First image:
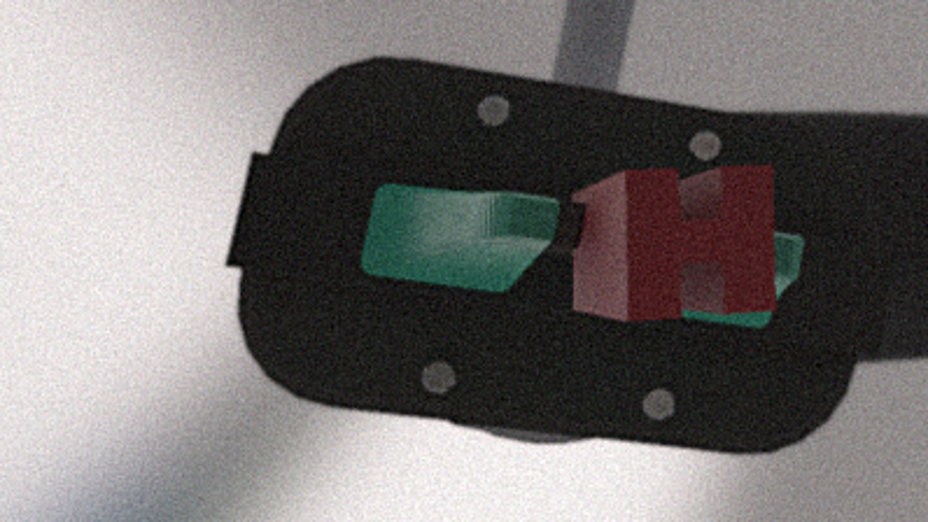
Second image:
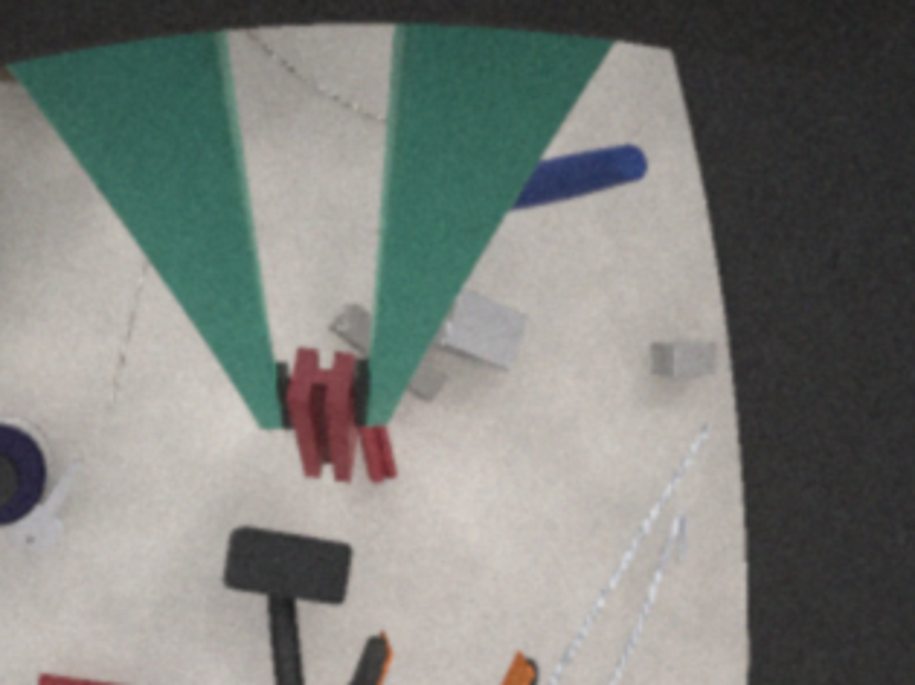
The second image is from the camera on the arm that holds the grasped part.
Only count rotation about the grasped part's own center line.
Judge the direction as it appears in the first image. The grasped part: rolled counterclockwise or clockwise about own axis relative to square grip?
Counterclockwise
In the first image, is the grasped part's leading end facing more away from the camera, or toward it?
Toward
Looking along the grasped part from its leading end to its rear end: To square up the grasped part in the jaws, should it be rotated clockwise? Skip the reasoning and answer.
Yes
